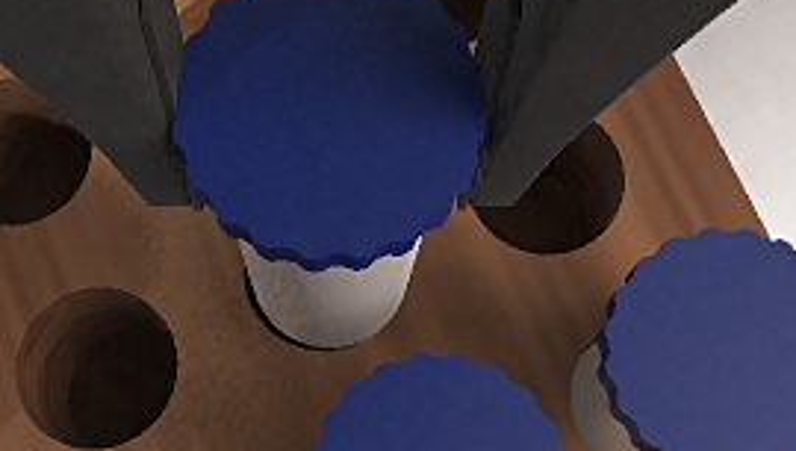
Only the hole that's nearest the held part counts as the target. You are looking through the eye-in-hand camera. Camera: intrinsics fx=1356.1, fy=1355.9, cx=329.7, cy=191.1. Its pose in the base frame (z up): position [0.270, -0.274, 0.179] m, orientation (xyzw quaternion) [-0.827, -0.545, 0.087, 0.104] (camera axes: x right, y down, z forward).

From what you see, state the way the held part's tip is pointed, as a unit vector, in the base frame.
[-0.03, -0.02, -1.00]
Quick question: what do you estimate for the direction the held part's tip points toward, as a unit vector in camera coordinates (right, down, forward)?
[0.00, 0.24, 0.97]
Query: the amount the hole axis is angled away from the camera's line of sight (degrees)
12
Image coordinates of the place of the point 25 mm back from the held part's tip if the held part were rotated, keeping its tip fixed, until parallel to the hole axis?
(323, 227)
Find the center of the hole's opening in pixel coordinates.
(323, 271)
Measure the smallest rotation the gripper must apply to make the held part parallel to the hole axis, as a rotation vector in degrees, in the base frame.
[1, -2, 0]
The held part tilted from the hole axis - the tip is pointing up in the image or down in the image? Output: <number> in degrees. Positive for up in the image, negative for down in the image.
1
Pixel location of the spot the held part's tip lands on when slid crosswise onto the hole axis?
(323, 270)
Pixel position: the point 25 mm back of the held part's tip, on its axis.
(329, 231)
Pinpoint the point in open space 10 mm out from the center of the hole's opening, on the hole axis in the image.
(321, 254)
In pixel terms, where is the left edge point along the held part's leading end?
(260, 271)
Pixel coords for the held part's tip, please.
(329, 271)
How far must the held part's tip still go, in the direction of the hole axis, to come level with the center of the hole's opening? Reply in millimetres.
Hard to tell from nearly end-on: probably 0 to 12 mm. A side view would help.
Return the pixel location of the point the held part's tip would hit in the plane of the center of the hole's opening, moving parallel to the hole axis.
(330, 272)
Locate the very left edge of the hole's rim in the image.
(243, 271)
